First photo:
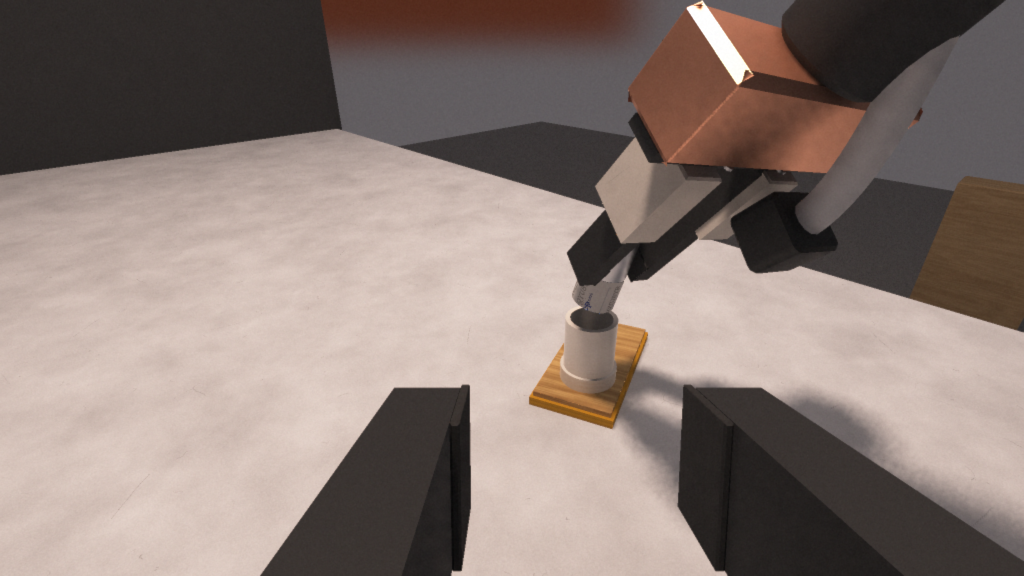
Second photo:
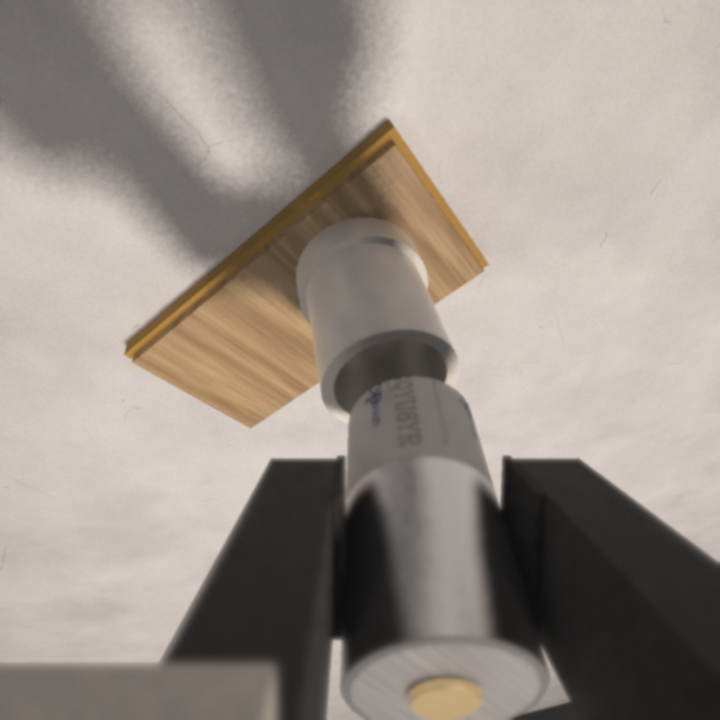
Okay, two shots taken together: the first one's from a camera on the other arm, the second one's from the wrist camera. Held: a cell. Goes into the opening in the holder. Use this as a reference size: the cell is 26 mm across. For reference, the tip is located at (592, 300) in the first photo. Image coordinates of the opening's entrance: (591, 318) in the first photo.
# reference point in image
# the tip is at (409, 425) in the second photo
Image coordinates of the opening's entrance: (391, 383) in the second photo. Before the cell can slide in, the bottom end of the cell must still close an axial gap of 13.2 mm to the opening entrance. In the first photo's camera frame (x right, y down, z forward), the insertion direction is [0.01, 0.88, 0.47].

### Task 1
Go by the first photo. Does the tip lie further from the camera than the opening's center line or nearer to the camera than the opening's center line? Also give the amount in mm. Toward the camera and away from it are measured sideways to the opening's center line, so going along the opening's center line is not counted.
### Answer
Nearer, 1.3 mm

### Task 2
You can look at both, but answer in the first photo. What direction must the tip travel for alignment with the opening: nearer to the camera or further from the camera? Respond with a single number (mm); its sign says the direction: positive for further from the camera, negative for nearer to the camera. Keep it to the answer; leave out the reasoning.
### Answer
1.3

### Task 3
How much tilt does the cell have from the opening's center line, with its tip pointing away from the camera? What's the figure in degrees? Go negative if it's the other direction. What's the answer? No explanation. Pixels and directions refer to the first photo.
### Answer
3

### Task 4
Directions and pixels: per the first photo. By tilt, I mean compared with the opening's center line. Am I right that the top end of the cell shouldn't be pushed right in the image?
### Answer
Yes

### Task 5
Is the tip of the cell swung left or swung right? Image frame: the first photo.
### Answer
It's swung left.
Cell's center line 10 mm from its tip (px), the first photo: (597, 287)
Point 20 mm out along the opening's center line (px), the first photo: (593, 289)
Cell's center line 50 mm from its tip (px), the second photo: (444, 692)
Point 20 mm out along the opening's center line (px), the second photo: (412, 455)
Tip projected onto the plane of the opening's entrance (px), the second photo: (396, 380)
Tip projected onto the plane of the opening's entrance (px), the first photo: (591, 319)
